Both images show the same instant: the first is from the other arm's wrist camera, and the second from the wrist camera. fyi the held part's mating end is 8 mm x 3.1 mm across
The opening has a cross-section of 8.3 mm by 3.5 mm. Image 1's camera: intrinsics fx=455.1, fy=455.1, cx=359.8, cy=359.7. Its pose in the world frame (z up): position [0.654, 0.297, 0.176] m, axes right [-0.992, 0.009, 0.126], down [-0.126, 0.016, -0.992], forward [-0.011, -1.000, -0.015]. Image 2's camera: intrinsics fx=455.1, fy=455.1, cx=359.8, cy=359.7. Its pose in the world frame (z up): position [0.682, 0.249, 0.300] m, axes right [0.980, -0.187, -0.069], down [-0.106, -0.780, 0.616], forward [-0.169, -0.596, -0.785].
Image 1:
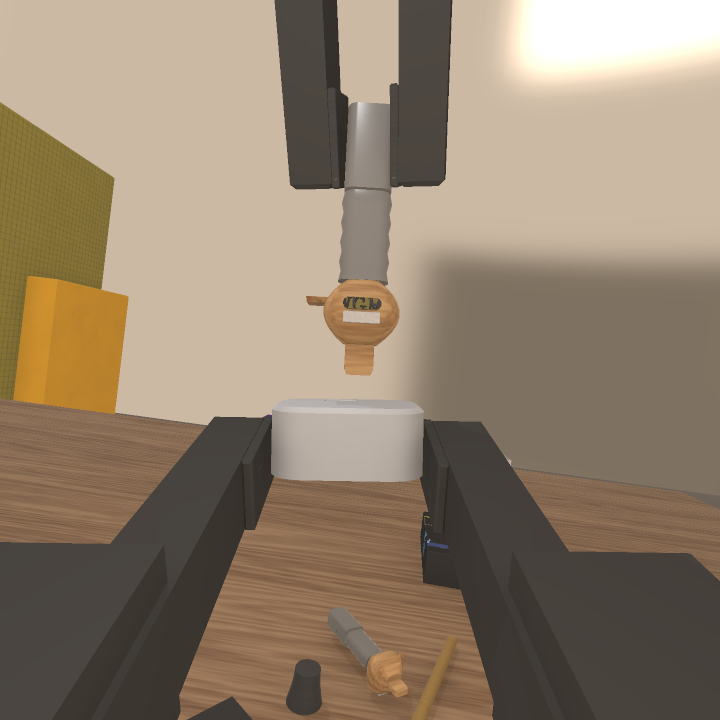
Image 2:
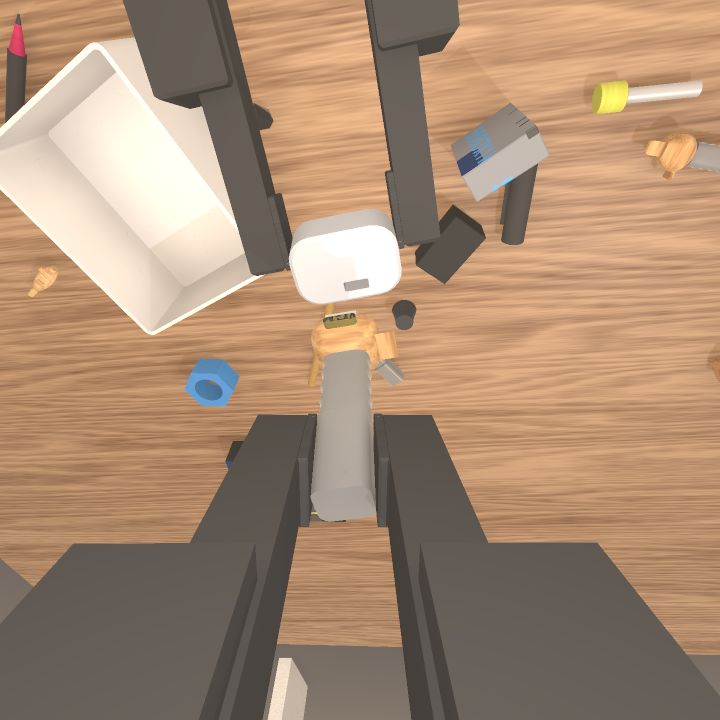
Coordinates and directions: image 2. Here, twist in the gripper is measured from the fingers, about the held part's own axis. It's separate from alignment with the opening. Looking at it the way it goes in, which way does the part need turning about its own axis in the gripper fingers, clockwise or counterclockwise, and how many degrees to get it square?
12° clockwise
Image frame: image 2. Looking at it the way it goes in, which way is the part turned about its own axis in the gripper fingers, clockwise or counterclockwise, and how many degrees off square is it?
12° counterclockwise
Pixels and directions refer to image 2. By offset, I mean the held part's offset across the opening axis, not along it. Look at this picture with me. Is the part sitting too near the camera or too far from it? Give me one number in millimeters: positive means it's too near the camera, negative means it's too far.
-7 mm
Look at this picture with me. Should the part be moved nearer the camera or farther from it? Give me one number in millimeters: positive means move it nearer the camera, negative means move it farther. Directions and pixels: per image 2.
+7 mm
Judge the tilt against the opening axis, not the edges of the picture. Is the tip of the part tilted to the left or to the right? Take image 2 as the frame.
The tip is tilted to the right.
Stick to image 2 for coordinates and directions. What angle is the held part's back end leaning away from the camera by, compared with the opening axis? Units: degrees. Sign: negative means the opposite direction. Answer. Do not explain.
1
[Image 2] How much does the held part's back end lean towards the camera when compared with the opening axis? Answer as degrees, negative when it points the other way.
-1
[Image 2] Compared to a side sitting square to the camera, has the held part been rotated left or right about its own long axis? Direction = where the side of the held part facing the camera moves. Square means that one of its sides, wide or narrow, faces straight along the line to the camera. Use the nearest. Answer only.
Left
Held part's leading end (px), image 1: (358, 375)
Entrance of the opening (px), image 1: (340, 400)
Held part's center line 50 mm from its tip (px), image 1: (367, 196)
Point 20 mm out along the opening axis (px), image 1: (342, 324)
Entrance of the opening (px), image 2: (356, 285)
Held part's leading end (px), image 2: (347, 314)
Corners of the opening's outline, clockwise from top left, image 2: (343, 283), (367, 278), (369, 287), (345, 292)
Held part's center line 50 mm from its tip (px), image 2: (345, 424)
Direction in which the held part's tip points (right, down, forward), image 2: [-0.01, -0.63, 0.78]
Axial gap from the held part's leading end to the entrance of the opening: 7 mm
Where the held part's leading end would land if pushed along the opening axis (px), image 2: (347, 304)
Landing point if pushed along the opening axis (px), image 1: (357, 398)
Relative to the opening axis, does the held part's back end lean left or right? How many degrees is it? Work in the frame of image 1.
Right, 2 deg
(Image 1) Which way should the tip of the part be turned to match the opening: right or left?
Right
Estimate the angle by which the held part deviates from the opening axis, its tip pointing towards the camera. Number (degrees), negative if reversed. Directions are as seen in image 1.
1
